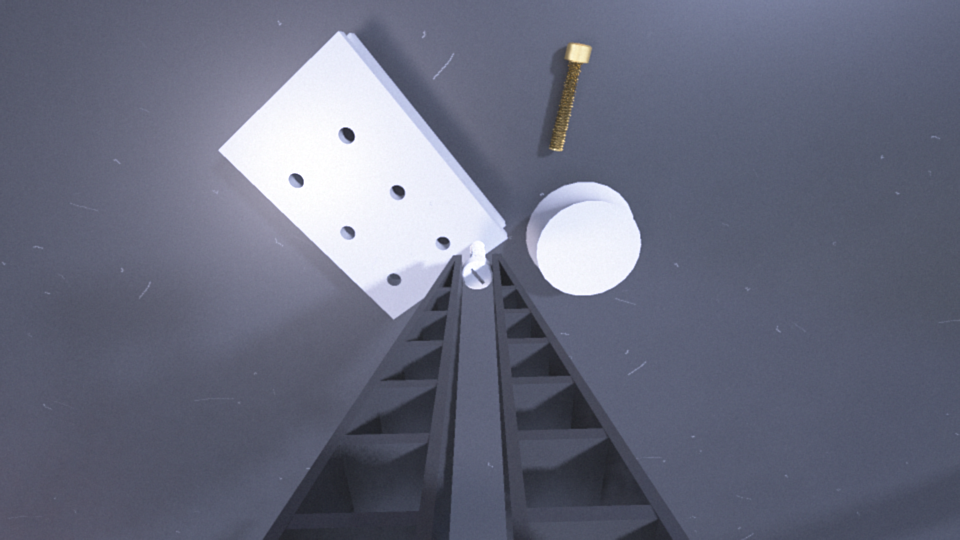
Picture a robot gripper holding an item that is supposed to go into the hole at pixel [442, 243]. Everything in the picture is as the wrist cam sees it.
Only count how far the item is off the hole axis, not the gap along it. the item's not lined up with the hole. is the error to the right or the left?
to the right
